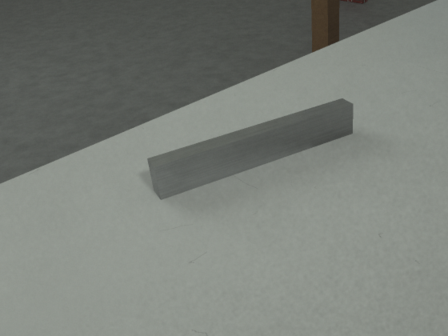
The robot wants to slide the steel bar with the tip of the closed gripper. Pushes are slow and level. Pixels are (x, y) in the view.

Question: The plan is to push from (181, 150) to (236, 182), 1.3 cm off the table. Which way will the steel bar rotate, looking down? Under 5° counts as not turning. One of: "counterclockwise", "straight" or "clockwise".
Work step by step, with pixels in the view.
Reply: In the view, it goes mostly right.
The center of mass is at (259, 144).
The push's line passes below the center of mass.
Pushing right, below the center of mass, turns it counterclockwise.
Answer: counterclockwise
